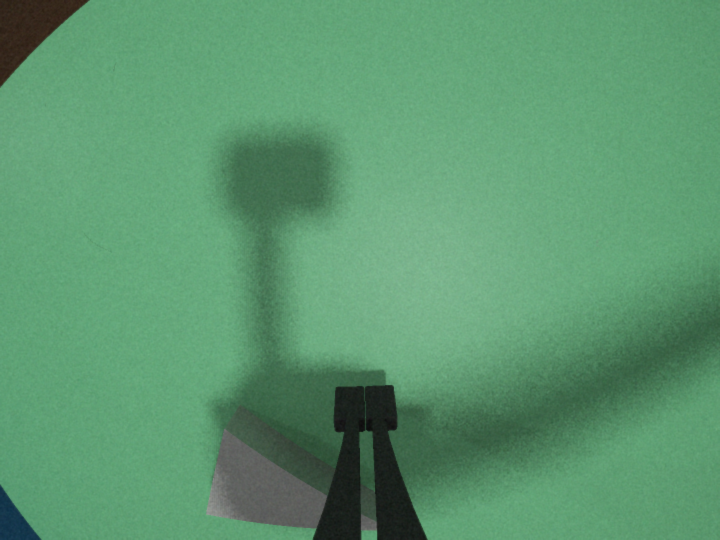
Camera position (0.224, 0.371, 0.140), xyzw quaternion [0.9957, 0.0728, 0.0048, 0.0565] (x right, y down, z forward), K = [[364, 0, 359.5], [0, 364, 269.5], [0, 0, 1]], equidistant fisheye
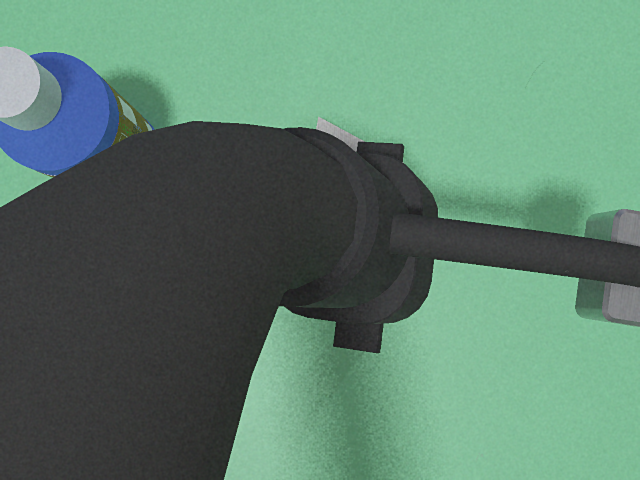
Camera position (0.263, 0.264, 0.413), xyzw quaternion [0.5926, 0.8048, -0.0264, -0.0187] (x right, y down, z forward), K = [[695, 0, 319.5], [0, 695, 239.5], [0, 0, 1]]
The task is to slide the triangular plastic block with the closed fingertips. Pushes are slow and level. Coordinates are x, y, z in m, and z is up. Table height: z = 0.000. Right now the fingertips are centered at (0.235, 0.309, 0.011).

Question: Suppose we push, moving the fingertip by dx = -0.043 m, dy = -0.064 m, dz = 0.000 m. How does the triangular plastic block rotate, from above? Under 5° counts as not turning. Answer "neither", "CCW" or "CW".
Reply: CCW

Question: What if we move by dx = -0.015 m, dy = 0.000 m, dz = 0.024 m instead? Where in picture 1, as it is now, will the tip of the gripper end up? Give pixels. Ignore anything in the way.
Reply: (320, 417)

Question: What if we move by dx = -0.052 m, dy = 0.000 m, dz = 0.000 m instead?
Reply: (234, 370)

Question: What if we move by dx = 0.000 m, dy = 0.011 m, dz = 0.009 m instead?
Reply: (369, 377)

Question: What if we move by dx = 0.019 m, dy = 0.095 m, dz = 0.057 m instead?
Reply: (518, 99)
